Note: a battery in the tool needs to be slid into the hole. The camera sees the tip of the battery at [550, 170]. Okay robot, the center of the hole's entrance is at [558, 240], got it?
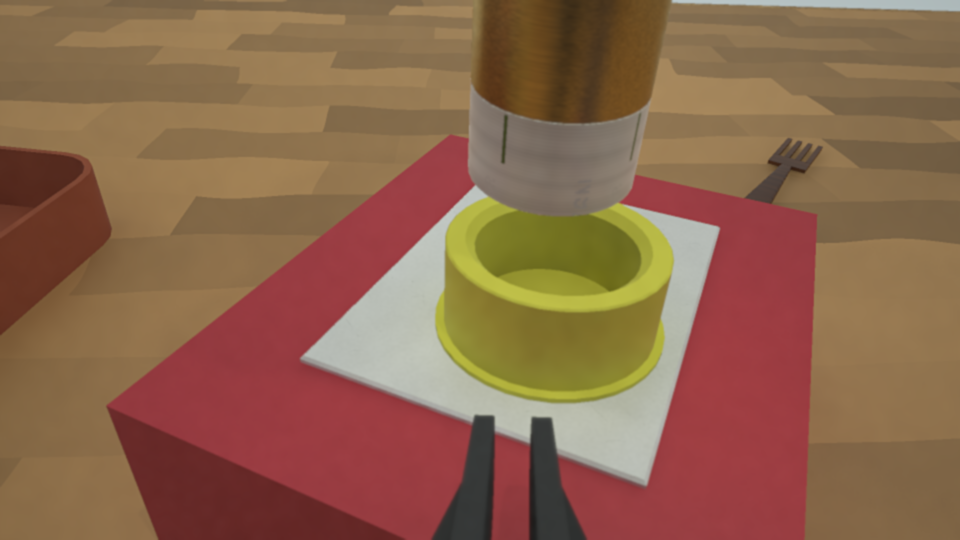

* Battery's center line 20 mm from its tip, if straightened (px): [561, 71]
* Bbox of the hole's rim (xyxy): [475, 200, 642, 289]
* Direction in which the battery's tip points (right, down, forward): [-0.03, 0.77, 0.63]
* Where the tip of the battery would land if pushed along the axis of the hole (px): [543, 233]

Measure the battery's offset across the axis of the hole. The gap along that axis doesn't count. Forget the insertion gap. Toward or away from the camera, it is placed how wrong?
Too far away from the camera
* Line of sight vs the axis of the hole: 59°
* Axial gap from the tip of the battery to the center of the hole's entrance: 14.8 mm
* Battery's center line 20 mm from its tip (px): [561, 75]

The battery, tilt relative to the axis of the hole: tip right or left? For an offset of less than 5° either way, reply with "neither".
neither

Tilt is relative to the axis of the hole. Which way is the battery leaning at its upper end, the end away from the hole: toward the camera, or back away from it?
Toward the camera

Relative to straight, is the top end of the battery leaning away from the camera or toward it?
It leans 5 degrees toward the camera.
